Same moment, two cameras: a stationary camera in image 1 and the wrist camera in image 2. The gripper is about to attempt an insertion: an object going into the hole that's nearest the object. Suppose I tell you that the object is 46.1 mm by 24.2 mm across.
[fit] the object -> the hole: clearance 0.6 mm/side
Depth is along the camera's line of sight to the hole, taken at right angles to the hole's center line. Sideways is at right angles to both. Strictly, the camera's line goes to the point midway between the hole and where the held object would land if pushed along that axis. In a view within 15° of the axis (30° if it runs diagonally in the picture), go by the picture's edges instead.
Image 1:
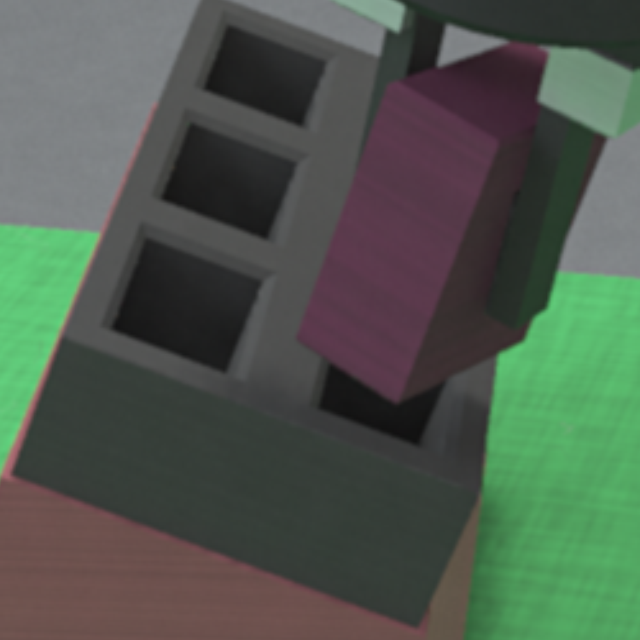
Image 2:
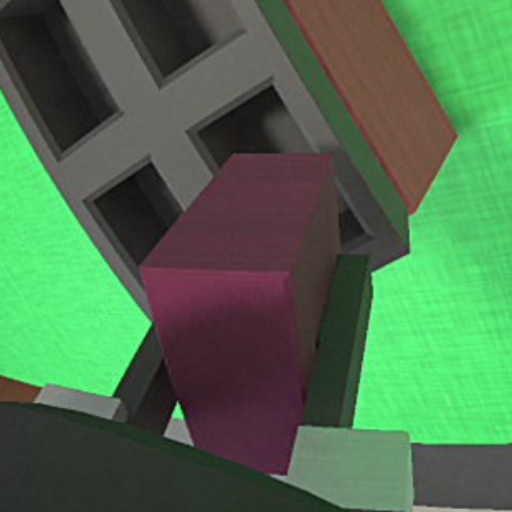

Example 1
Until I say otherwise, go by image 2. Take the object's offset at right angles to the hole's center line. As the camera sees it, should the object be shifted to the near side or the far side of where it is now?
the near side
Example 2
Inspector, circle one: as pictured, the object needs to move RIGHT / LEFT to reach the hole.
Left
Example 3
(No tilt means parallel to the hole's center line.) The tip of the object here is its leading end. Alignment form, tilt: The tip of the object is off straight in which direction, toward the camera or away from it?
The tip is off straight by 3° toward the camera.
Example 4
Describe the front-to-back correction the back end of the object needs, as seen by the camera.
Leaning toward the camera
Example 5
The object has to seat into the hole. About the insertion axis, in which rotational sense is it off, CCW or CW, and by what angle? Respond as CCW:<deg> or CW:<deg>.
CW:28
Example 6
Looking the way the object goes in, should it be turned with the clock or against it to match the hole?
Against it
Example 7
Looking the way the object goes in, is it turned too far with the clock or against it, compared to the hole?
With it
